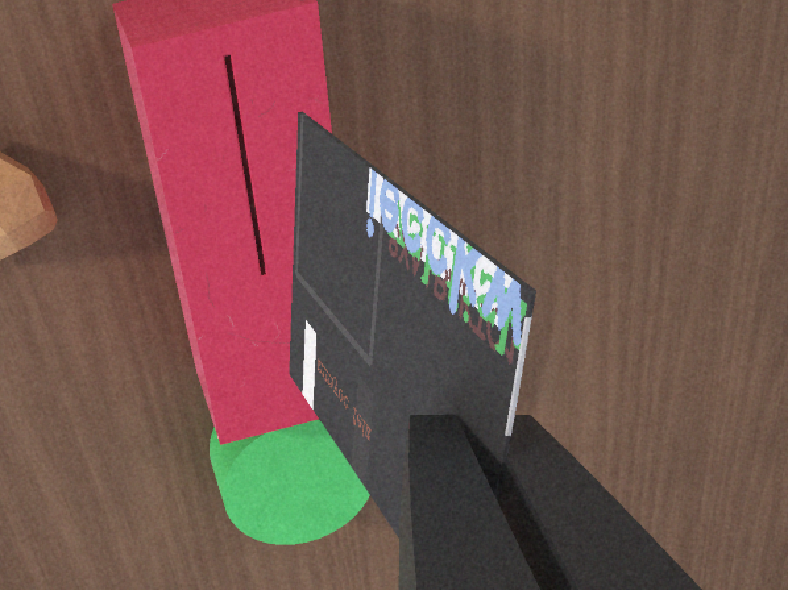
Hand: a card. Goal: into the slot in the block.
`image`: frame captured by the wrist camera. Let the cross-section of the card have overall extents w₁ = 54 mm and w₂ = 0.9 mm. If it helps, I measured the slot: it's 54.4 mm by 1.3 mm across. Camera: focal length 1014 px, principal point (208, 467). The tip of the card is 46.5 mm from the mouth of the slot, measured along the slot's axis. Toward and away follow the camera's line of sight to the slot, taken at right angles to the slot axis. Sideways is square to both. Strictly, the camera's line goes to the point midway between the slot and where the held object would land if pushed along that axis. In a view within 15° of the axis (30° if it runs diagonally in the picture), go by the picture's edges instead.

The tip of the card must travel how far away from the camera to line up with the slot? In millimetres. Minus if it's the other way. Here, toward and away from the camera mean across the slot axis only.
1.8
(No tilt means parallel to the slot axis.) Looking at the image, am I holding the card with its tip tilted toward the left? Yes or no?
Yes
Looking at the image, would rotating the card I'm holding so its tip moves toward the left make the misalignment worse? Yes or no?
Yes
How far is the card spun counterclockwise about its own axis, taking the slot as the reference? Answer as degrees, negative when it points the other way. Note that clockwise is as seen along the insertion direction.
-11
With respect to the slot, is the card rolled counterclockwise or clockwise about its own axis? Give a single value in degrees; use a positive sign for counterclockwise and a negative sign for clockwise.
-11
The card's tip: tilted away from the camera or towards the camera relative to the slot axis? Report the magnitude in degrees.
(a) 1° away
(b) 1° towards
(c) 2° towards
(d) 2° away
d
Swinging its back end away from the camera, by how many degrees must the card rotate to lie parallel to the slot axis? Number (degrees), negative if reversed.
2
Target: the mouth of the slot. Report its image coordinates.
(247, 173)
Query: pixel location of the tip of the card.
(295, 251)
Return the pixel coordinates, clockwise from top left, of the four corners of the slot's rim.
(225, 61), (231, 60), (266, 271), (261, 272)
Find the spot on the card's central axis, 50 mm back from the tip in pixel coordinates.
(392, 363)
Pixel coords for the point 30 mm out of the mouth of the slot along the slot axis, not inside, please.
(276, 226)
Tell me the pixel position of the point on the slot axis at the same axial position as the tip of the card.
(296, 260)
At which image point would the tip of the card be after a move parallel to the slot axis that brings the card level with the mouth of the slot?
(246, 166)
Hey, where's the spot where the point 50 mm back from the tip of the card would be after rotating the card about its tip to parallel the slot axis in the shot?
(372, 387)
